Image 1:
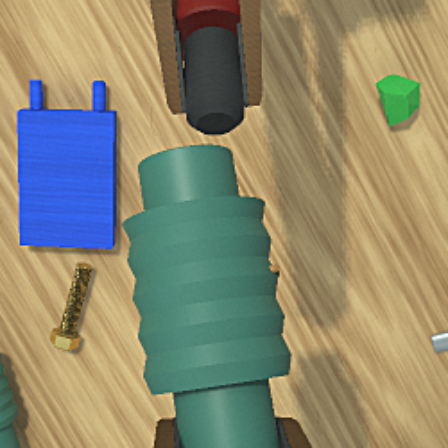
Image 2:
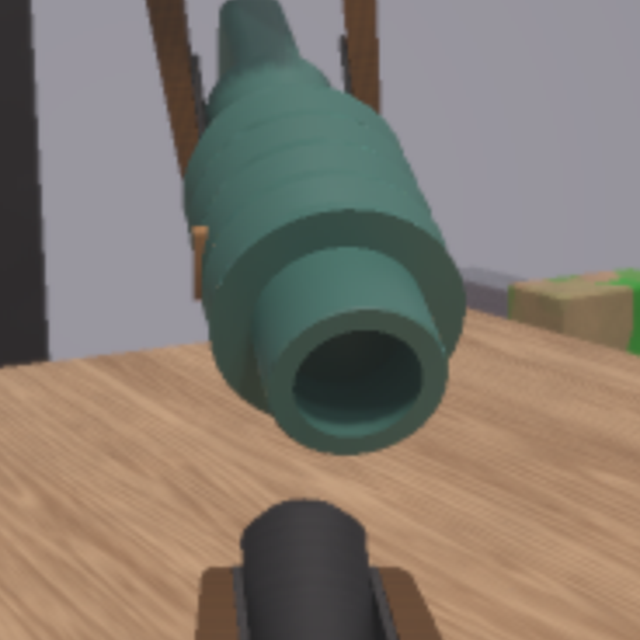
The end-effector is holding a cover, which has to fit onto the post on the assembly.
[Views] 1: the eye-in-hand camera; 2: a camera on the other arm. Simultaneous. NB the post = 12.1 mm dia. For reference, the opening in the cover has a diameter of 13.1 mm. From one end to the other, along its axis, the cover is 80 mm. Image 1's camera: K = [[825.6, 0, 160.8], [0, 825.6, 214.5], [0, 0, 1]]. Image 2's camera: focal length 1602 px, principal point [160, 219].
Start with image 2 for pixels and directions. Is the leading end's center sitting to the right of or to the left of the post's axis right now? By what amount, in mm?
6.5 mm right
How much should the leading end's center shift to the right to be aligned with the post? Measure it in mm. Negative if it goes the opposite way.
-6.5
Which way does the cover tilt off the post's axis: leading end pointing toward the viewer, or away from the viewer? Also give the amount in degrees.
17.7° toward
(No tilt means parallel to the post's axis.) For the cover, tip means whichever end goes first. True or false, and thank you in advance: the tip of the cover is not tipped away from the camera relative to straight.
True
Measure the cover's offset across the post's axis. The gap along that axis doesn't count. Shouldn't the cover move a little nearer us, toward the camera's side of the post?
No
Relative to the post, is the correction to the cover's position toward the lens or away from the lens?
Away from the lens
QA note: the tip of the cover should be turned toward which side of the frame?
Left
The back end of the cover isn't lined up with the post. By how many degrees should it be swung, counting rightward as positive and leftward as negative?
+7.1°
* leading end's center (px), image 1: [184, 159]
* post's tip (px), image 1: [215, 124]
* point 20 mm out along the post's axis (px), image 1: [220, 209]
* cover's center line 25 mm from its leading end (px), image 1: [204, 287]
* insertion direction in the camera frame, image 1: [-0.01, -0.87, 0.49]
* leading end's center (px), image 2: [358, 384]
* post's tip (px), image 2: [301, 520]
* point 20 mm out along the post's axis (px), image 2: [290, 353]
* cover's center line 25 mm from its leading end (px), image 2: [315, 252]
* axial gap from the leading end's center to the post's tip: 11.7 mm
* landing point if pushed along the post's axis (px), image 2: [368, 486]
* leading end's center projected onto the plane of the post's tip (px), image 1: [183, 109]
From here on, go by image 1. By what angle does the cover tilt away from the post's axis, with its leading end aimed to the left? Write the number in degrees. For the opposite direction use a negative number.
+6.7
